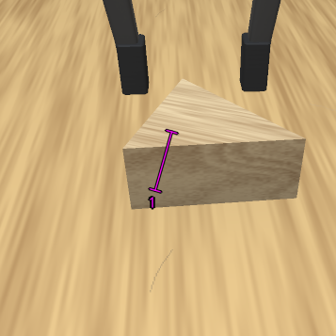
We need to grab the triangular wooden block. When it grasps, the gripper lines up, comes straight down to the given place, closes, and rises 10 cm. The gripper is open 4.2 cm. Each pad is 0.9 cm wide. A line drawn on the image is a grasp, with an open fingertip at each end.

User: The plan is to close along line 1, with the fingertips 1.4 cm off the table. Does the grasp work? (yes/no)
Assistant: no
